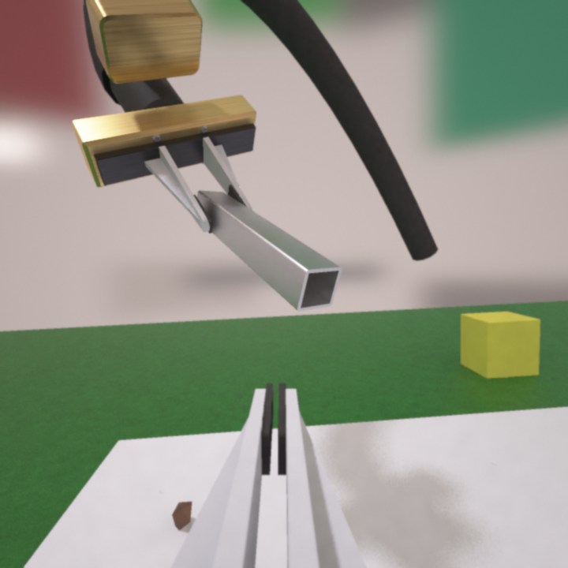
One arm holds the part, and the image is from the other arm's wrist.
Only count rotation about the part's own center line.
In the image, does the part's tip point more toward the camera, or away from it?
Toward
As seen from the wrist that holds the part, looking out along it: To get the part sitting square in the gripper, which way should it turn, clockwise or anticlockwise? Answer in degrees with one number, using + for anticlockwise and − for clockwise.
-18
